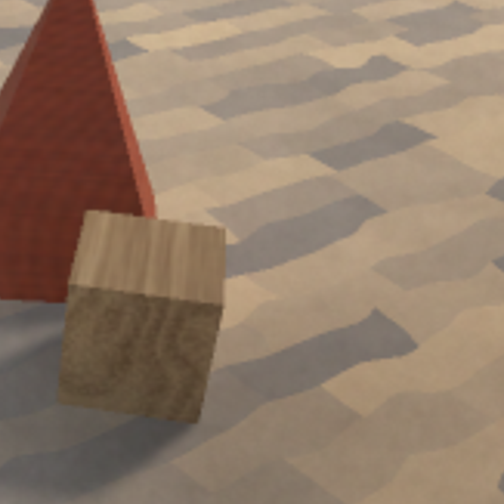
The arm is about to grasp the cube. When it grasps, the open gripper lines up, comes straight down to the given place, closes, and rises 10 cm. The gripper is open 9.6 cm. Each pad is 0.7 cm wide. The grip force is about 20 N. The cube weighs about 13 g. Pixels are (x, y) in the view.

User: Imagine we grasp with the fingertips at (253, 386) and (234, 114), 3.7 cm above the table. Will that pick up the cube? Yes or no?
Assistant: No
